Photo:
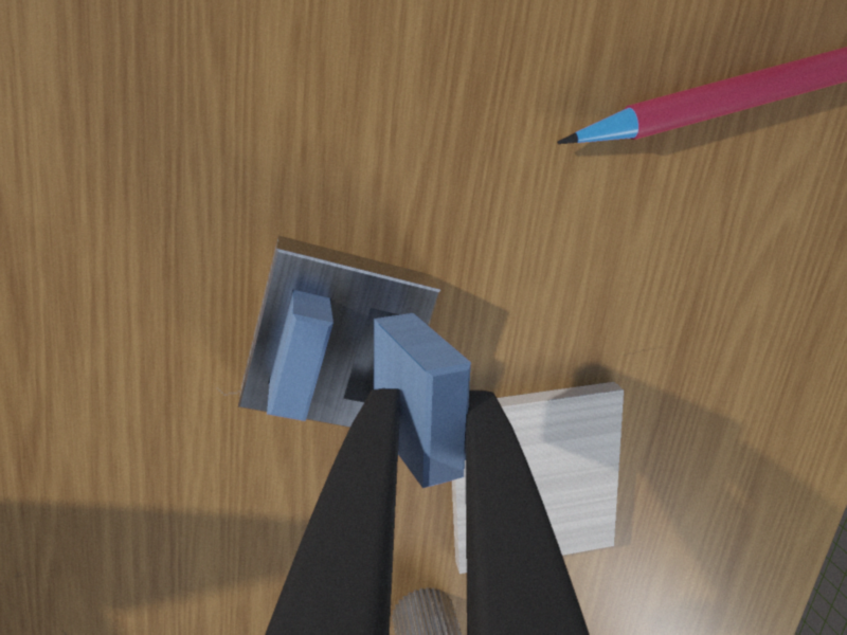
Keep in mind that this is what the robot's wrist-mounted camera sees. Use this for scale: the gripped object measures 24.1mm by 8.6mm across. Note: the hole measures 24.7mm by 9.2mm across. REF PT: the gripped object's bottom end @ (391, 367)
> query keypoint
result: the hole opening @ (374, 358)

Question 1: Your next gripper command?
Tilt the gripped object's tail end 13° left and 6° towards the camera, pivoting on its leading end. Turn it 17° clockwise, as seen from its tail end. Move the gripped object 3 mm left and 7 mm away from the camera. Then push it straight in.

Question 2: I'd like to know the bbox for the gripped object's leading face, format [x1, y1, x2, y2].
[376, 315, 407, 415]

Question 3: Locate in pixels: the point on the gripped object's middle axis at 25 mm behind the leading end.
(444, 425)

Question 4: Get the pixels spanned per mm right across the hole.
4.1

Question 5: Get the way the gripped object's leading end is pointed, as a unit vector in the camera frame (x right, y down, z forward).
[-0.42, -0.35, 0.84]

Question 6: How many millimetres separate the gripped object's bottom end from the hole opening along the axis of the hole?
21 mm

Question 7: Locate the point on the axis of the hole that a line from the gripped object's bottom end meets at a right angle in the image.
(385, 397)

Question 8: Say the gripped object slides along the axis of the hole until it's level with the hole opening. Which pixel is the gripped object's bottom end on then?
(380, 330)

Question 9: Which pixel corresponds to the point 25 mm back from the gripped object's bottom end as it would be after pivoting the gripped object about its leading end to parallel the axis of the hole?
(411, 425)
